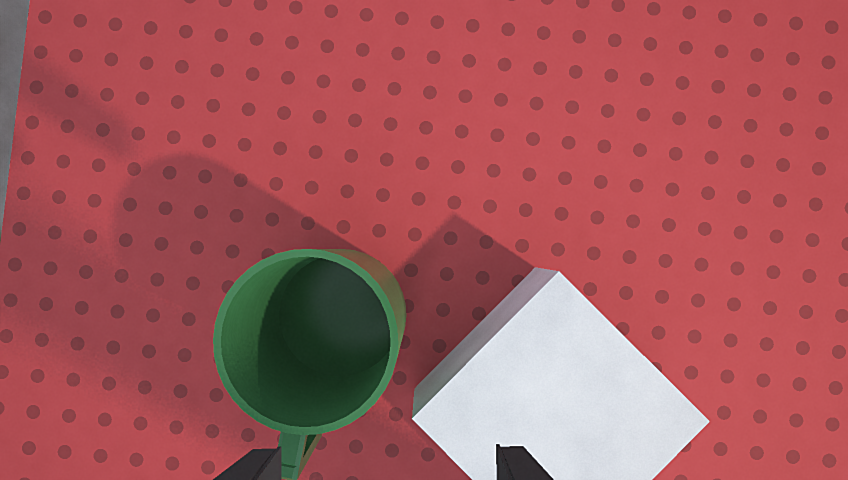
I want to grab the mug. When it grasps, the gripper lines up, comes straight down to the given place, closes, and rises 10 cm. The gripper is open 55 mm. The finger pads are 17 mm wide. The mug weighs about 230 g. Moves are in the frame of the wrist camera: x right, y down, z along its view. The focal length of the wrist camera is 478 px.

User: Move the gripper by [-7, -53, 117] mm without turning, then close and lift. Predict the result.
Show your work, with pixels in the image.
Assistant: Open fingertips: [337, 256] and [446, 255]
Their height above the table: 65 mm
Way in: a finger hits the mug at [326, 259].
Answer: A finger hits the mug on the way in.
